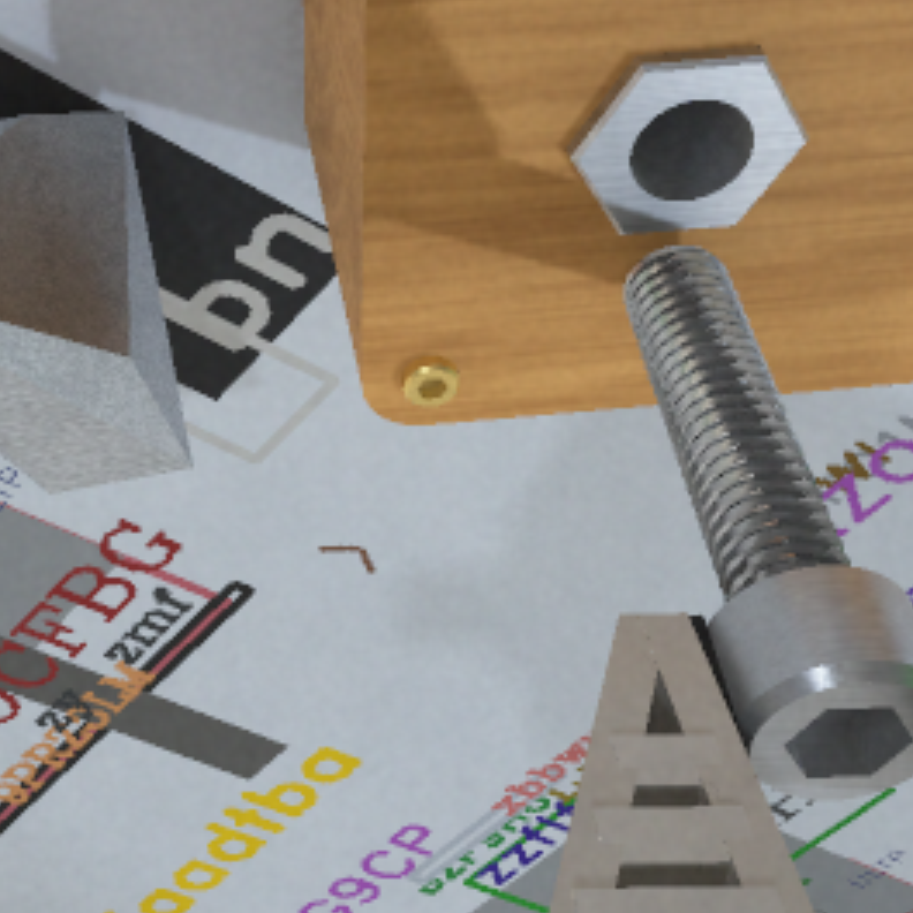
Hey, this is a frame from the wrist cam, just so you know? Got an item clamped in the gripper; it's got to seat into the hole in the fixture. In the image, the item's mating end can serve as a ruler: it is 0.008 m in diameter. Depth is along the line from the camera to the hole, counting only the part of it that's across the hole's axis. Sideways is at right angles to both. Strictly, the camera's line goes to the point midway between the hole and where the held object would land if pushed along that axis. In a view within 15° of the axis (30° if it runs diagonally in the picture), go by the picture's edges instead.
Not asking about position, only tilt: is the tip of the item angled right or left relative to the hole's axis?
Right
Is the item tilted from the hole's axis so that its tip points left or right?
Right
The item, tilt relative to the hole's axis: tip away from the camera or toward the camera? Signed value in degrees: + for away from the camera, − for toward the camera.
2
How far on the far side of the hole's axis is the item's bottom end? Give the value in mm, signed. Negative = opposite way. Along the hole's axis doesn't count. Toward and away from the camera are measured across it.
9.4
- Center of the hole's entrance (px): (692, 151)
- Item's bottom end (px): (673, 283)
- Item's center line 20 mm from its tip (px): (750, 484)
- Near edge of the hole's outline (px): (670, 107)
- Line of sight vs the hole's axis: 41°
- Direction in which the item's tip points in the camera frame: [-0.01, -0.56, 0.83]
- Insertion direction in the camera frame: [-0.08, -0.56, 0.83]
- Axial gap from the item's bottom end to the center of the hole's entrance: 1.9 mm
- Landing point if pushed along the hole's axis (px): (666, 267)
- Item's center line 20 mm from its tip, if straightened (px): (770, 484)
